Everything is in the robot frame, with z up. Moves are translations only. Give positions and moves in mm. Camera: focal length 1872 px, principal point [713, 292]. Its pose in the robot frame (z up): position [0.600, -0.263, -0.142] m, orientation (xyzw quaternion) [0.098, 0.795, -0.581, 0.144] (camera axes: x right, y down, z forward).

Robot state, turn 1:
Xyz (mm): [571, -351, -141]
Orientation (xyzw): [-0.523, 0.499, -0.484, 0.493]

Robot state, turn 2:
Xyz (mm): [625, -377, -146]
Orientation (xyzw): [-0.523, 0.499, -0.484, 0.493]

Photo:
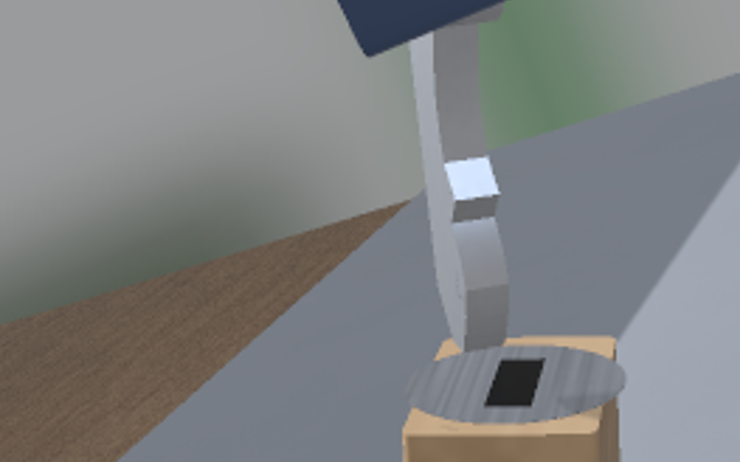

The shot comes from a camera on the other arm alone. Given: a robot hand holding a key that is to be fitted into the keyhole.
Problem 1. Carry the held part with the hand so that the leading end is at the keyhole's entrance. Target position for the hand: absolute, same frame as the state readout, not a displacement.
[624, -378, -150]

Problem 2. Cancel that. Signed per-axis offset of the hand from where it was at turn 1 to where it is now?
[54, -26, -5]
